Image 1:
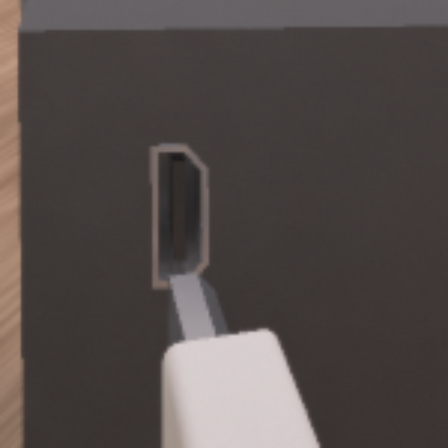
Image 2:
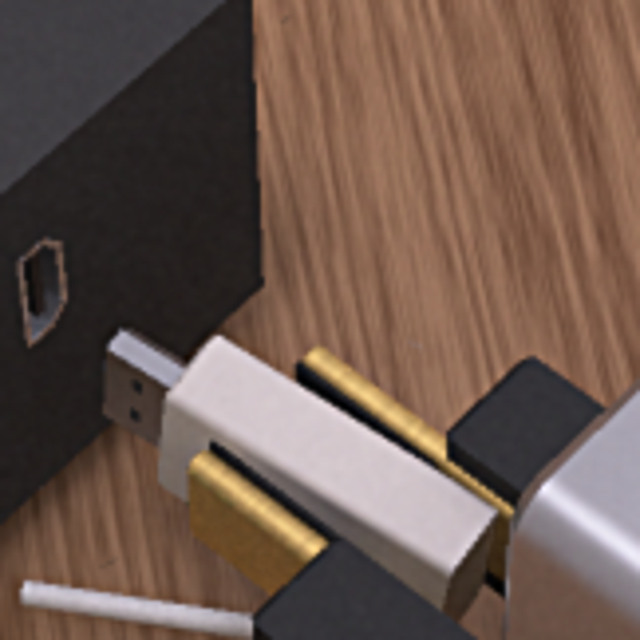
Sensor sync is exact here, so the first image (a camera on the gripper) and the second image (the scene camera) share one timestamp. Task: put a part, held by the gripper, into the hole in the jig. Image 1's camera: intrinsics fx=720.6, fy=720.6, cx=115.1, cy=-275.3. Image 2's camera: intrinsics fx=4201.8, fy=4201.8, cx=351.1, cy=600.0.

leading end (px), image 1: [190, 336]
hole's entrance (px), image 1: [180, 216]
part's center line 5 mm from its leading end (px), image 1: [204, 389]
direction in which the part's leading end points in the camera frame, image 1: [-0.15, -0.11, 0.98]
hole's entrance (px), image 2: [43, 287]
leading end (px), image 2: [115, 365]
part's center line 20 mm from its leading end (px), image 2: [271, 462]
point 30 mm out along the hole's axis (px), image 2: [251, 446]
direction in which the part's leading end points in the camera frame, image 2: [-0.83, -0.52, 0.19]
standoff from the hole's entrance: 10.2 mm
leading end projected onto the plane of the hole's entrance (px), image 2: [46, 312]
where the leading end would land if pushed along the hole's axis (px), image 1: [181, 258]
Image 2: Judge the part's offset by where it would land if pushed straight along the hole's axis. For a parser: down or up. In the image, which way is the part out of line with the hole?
down
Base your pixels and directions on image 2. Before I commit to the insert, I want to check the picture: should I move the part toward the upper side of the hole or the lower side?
Move it toward the upper side in the picture.
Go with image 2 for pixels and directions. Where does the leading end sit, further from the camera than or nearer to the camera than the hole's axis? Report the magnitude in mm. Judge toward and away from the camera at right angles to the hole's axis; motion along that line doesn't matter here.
4.3 mm further
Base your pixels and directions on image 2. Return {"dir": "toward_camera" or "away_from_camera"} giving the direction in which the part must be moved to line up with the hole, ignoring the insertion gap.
{"dir": "toward_camera"}
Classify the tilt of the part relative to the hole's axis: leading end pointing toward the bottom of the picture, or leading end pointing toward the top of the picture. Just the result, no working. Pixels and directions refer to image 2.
down
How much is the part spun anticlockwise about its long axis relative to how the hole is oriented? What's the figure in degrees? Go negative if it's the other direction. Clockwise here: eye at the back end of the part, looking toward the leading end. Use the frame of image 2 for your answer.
0.0
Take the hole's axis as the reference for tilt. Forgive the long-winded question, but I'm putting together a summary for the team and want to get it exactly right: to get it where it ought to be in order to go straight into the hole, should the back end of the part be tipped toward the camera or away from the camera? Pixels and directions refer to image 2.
Toward
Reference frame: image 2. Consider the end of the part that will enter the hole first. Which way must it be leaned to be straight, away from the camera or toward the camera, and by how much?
Away from the camera, 9.4°
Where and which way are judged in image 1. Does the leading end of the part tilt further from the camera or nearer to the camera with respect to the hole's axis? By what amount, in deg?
7.4° nearer
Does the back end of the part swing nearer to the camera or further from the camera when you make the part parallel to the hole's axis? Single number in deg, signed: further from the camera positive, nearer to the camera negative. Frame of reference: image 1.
-7.4
